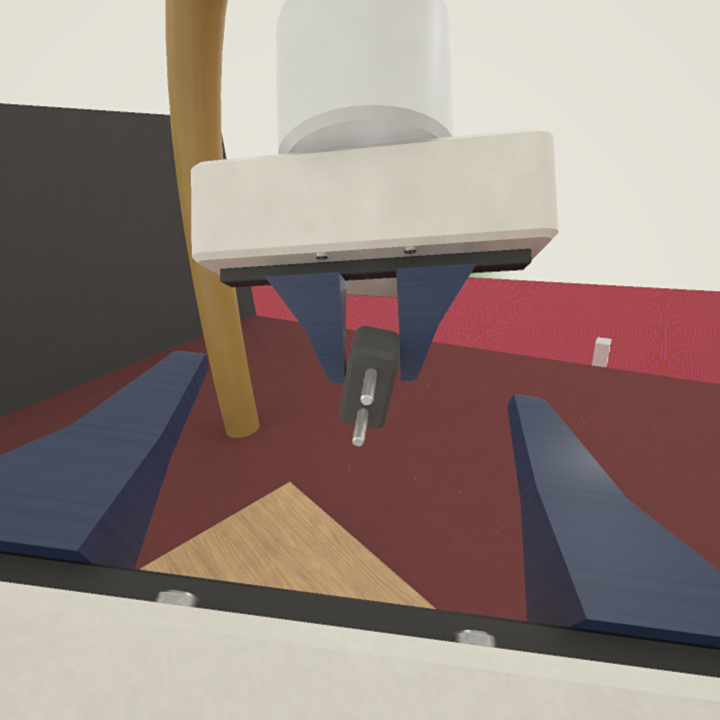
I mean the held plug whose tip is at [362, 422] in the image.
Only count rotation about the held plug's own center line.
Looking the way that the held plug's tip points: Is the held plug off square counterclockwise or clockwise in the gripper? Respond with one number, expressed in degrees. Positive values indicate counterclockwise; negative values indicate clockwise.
14
